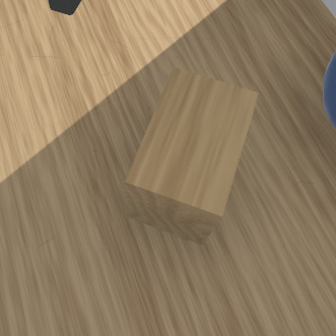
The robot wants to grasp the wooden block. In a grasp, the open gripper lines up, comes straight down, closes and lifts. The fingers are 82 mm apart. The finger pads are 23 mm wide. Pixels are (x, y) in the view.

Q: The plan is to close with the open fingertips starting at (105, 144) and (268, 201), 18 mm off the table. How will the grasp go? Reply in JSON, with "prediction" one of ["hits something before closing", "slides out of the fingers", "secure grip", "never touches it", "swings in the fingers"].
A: {"prediction": "secure grip"}
